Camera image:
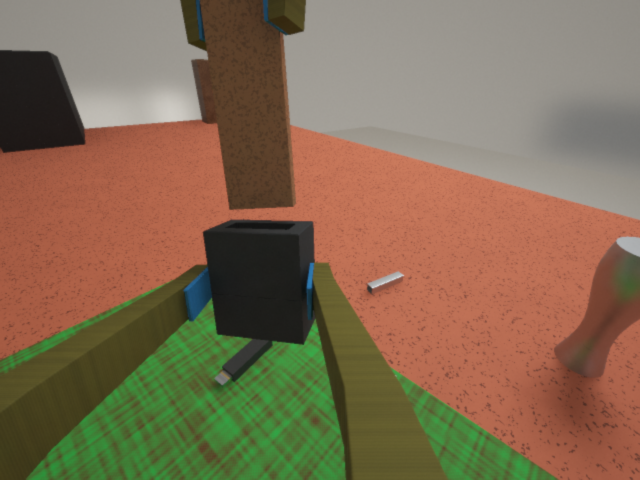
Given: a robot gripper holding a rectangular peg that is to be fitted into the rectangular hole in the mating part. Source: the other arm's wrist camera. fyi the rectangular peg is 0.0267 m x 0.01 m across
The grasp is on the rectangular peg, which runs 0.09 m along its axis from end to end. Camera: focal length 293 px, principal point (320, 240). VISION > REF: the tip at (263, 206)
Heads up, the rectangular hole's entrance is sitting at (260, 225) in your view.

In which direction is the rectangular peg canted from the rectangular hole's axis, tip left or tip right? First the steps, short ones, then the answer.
Tip at (263, 206)
50 mm back along its center line: (249, 75)
If it were straight, that would be at (253, 75)
The difference has a component of 3.9 px left
At about 2.71 px/mm, that's 3.9 / 2.71 = 1.4 mm
Its rear end leans asin(1.4 / 50) = 2° that way, so its tip points right
Final answer: Right

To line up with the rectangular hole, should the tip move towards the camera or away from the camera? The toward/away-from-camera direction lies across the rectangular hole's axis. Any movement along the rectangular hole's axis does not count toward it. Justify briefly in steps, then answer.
Tip at (263, 206), rectangular hole at (260, 225)
Gap along the axis ≈ 7.2 mm
Pushed straight in, it lands at (265, 222)
Its miss has a component of 2.5 px away from the camera
Scale that way ≈ 0.51 px/mm
Offset = 2.5 / 0.51 = 4.9 mm
Final answer: Towards

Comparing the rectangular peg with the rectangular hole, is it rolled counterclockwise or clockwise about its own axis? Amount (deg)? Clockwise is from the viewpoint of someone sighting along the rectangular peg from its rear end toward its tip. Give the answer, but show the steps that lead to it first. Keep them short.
Across its tip, its midline runs from (232, 207) to (294, 204)
Matched to the rectangular hole, that would run from (235, 206) to (293, 205)
So it's rolled about 10° counterclockwise
Final answer: 10 degrees counterclockwise

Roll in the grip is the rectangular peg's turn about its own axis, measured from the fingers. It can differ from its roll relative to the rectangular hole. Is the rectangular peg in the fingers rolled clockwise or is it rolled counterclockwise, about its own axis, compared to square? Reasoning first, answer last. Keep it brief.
Across its tip, its midline runs from (232, 207) to (294, 204)
Square in the fingers, that would run from (239, 205) to (290, 207)
So it's rolled about 24° counterclockwise
Final answer: Counterclockwise

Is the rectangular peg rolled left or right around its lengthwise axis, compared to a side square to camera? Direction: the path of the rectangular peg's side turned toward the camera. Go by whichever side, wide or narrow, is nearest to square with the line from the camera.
Left

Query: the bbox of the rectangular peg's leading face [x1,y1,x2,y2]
[228, 203, 296, 209]

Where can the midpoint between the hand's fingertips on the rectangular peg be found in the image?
(243, 37)

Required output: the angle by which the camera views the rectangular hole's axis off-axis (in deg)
77

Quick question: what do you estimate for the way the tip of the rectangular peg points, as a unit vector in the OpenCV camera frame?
[0.05, 0.96, 0.28]

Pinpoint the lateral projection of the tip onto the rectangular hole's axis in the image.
(259, 208)
